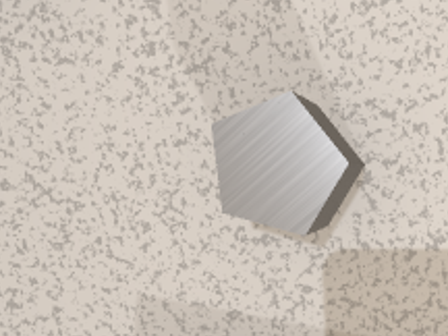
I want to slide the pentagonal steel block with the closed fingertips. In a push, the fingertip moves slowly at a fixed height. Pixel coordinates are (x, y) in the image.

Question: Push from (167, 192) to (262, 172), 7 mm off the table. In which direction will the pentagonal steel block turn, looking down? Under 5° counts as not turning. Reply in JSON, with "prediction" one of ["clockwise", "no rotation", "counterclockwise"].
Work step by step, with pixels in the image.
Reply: In the image, it goes mostly right.
The center of mass is at (291, 167). Projected to the push's height, it's at (299, 167).
The push's line passes through the center of mass.
Pushing right, through the center of mass, slides it with almost no turn.
Answer: {"prediction": "no rotation"}
